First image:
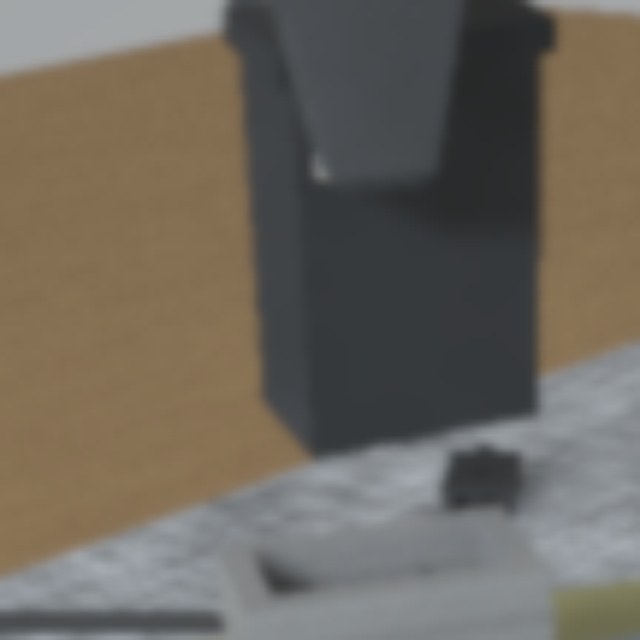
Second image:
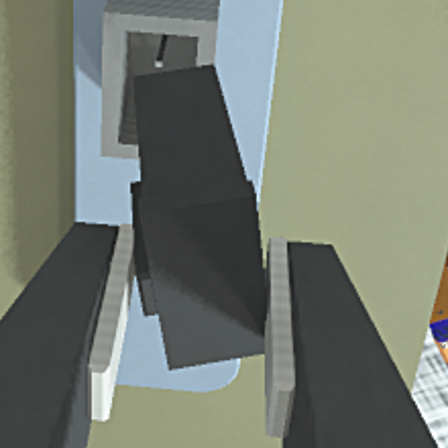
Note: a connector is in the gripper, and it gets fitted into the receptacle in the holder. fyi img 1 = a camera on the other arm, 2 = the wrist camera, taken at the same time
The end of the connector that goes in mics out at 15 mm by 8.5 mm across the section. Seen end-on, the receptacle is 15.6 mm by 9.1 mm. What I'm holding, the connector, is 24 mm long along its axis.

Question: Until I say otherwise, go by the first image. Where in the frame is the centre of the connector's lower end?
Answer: x=400, y=412
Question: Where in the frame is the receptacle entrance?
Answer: x=378, y=556
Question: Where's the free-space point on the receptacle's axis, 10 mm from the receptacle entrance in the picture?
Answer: x=364, y=407
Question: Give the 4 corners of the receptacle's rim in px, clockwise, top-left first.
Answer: x=249, y=550, x=477, y=519, x=510, y=563, x=271, y=597
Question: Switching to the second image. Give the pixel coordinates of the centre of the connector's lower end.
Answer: x=182, y=130
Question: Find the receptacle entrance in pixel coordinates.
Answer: x=156, y=92
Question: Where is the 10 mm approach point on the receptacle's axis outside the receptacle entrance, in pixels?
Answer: x=146, y=136
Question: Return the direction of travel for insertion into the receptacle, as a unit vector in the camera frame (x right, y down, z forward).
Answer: [0.06, -0.44, 0.90]
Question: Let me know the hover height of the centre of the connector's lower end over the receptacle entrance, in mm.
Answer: 10.5 mm
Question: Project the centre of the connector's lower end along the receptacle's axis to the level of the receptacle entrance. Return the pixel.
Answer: x=189, y=83
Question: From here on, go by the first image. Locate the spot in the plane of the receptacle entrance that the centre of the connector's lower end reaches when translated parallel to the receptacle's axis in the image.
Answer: x=414, y=573
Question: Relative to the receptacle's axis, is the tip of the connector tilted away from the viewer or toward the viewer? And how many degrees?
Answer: Away, 9.2°
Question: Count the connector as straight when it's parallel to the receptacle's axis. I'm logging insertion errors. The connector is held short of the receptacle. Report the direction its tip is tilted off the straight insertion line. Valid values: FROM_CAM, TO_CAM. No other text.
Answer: FROM_CAM
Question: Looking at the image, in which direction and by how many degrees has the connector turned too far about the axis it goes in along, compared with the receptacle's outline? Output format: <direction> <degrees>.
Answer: counterclockwise 10.5
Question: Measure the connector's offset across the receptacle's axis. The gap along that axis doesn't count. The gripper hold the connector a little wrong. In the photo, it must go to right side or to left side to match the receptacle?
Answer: Left side
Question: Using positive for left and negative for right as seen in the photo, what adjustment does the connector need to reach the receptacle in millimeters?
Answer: +2.2 mm
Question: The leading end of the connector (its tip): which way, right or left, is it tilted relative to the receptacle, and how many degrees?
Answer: Left, 2.8°
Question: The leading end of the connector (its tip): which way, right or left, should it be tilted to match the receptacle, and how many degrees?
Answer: Right, 2.8°
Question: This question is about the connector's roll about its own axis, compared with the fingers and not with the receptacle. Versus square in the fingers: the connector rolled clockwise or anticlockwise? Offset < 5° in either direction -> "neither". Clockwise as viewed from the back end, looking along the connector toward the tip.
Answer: Anticlockwise
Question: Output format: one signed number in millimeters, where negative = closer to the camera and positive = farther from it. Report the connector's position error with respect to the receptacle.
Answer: -3.5
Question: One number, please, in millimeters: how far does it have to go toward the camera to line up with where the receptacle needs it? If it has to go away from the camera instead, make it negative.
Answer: -3.5 mm
